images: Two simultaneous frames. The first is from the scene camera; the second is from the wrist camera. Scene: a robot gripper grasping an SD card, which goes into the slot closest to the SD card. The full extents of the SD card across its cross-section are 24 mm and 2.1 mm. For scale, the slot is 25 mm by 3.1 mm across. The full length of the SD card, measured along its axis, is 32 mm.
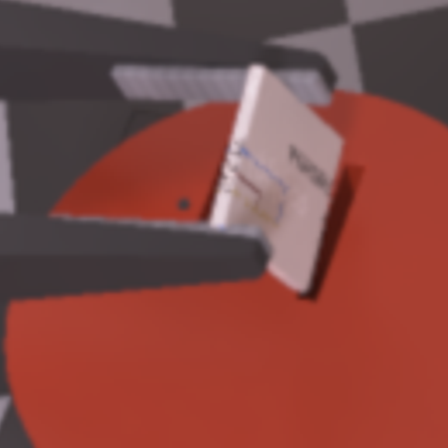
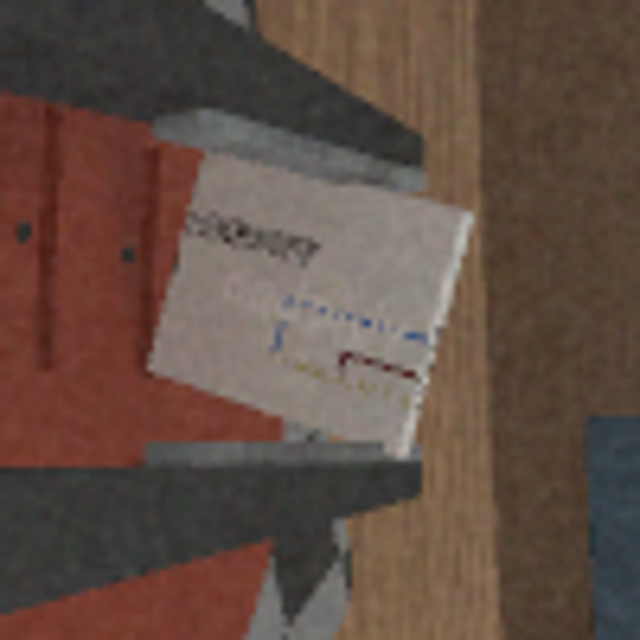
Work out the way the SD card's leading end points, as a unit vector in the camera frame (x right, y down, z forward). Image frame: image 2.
[-0.91, -0.28, 0.32]

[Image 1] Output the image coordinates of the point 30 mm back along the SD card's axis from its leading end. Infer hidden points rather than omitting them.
(242, 149)

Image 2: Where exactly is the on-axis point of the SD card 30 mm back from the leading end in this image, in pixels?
(418, 329)

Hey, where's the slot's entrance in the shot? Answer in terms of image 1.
(331, 230)

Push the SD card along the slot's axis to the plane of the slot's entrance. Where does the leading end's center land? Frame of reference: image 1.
(323, 231)

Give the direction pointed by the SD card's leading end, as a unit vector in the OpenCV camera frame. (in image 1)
[0.22, 0.38, 0.90]

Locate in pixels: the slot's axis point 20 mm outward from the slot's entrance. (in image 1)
(312, 157)

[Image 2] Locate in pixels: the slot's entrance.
(149, 260)

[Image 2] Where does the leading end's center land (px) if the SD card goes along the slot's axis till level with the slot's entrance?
(143, 261)

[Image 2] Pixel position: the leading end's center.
(180, 259)

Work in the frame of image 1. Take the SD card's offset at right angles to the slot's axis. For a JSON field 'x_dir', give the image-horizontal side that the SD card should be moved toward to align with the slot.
right

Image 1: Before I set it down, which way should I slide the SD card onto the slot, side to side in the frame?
Right

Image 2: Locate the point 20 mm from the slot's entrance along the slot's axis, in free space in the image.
(318, 251)

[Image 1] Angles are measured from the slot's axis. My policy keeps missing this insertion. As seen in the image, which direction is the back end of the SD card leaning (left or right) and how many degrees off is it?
Left, 15 degrees

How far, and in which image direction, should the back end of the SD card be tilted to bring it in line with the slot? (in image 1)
15° to the right

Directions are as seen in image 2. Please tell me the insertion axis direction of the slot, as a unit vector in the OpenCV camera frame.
[-0.98, 0.00, 0.18]

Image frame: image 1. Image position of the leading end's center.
(319, 214)

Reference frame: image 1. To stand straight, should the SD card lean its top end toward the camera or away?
away

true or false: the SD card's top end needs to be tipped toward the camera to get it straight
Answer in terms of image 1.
false

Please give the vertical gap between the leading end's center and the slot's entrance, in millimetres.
5 mm

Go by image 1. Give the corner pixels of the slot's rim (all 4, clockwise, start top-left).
(346, 162), (365, 165), (316, 301), (296, 298)
